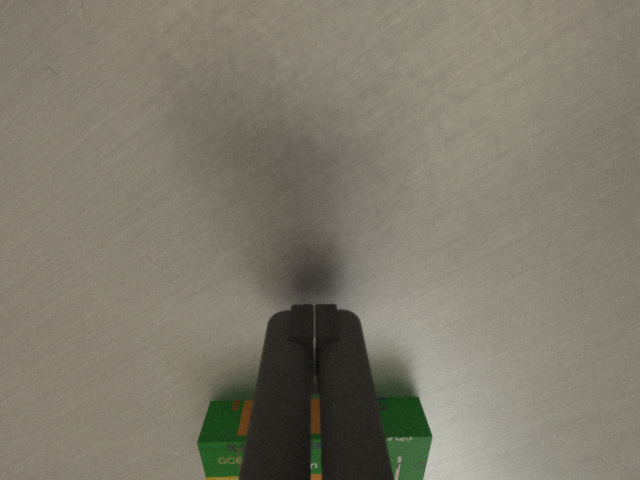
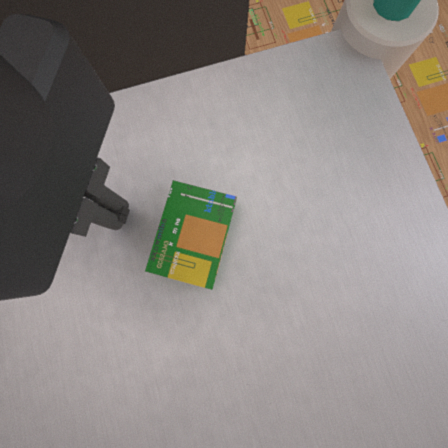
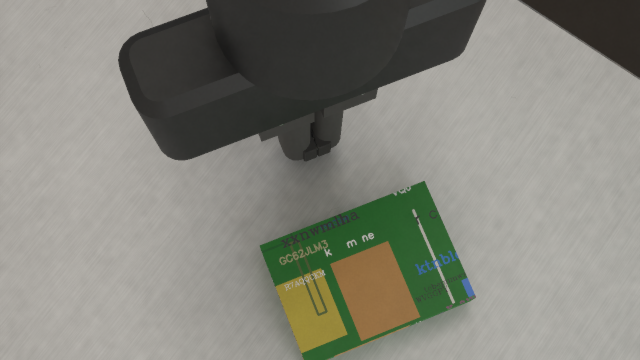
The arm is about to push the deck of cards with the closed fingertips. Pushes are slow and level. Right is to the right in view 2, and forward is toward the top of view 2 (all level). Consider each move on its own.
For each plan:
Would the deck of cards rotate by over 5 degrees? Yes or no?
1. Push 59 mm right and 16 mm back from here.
No
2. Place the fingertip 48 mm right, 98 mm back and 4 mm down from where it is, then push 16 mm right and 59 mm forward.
No
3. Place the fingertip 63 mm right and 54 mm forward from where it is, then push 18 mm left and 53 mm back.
Yes
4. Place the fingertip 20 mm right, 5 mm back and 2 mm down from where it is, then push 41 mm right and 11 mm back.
No
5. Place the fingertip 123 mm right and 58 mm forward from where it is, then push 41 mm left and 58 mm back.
No
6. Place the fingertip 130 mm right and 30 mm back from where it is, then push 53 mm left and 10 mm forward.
No
